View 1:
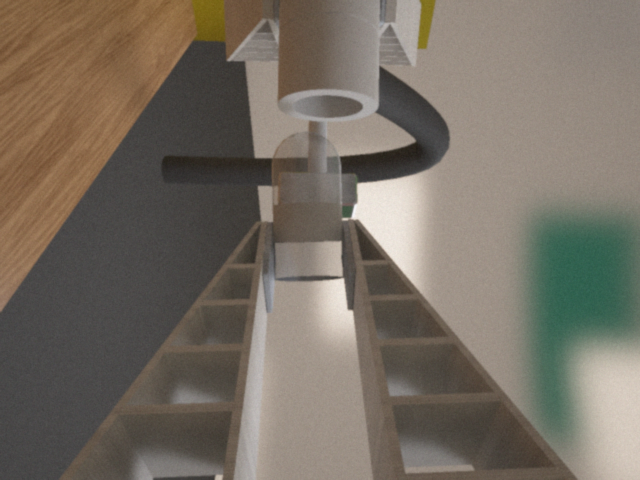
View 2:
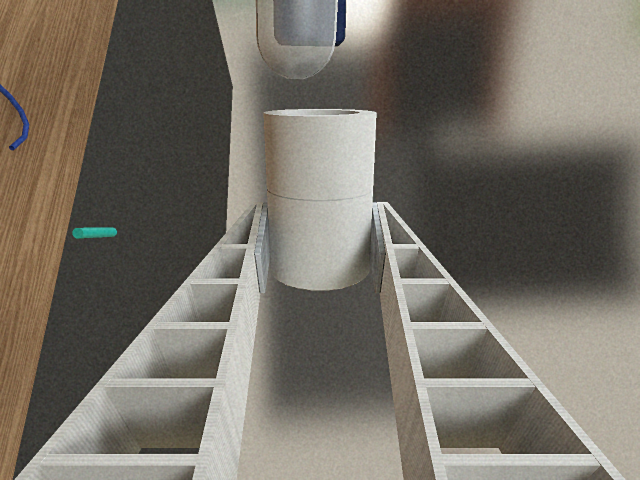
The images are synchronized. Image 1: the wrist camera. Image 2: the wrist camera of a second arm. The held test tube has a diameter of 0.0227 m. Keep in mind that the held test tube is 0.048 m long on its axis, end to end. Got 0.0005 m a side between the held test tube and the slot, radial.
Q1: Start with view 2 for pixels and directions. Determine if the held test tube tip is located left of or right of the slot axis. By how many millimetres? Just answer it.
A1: left, 7 mm

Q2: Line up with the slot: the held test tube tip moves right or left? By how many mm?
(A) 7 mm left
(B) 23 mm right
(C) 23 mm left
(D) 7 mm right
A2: D
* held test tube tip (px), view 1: [305, 133]
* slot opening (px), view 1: [327, 107]
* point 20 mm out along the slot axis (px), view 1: [326, 167]
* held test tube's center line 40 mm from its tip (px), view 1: [308, 254]
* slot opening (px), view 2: [320, 112]
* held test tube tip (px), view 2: [295, 78]
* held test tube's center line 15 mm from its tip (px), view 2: [296, 22]
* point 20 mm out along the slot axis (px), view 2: [320, 38]
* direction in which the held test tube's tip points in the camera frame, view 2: [-0.04, 0.94, 0.34]
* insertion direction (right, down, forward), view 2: [0.00, 0.94, 0.35]
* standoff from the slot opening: 9 mm
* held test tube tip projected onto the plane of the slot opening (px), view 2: [295, 111]
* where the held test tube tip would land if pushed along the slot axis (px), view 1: [305, 105]
